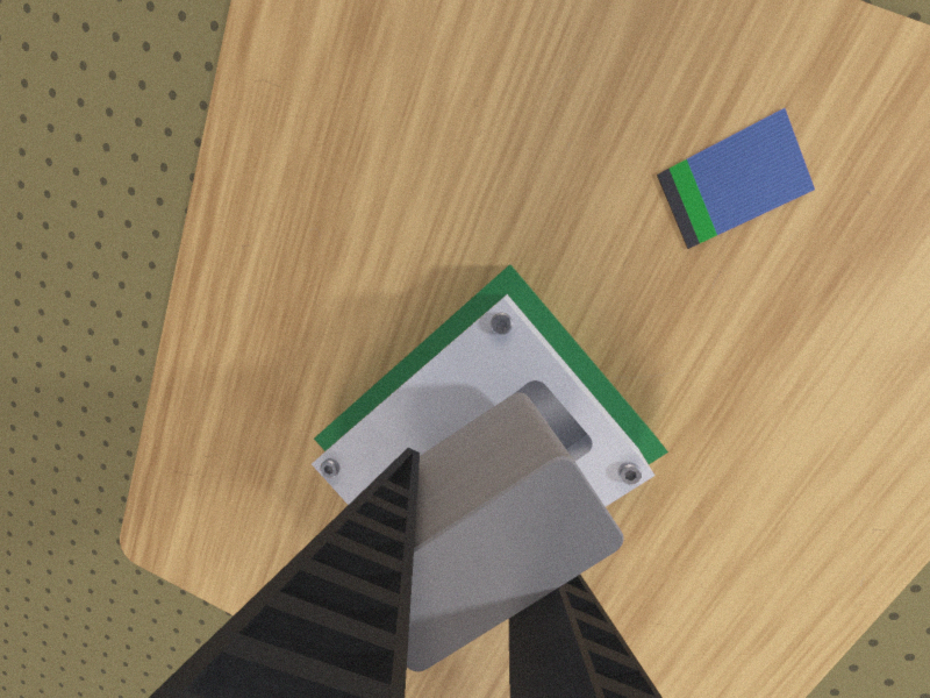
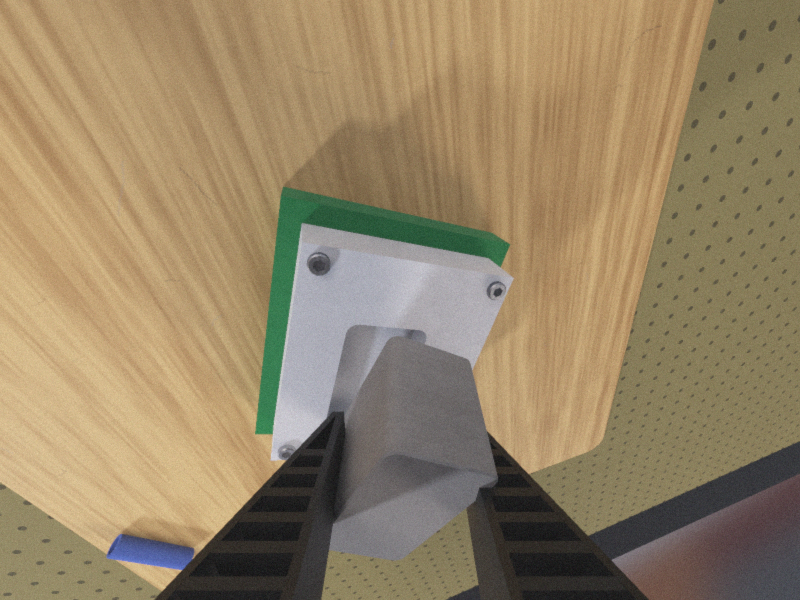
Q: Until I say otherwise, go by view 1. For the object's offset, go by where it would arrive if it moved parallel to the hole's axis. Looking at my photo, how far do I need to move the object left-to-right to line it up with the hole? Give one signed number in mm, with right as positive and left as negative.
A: +8.2 mm
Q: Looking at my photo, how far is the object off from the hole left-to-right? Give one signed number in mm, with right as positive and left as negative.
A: -8.2 mm
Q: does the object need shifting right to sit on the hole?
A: yes
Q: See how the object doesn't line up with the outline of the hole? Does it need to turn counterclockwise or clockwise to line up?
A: counterclockwise
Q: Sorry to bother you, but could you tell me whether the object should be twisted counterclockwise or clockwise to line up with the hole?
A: Counterclockwise
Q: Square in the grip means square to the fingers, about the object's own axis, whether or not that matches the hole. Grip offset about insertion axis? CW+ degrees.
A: +24°
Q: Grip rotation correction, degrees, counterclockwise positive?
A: +24°
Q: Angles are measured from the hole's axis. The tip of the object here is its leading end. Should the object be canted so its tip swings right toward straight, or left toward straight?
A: Right
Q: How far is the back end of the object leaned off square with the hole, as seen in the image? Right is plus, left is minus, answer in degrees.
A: 16°
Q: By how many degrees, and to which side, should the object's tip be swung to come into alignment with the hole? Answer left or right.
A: 16 degrees, right
